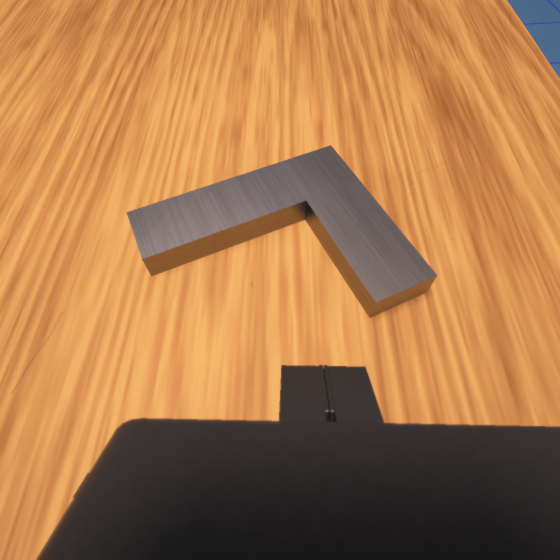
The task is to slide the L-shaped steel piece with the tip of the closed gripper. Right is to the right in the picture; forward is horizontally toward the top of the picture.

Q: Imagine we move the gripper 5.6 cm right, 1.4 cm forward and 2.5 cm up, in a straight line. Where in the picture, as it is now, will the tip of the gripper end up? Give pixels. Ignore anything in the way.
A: [544, 292]

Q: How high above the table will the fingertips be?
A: 3.2 cm

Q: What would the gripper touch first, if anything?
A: Nothing

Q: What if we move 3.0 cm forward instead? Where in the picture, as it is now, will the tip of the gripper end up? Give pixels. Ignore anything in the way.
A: [317, 290]
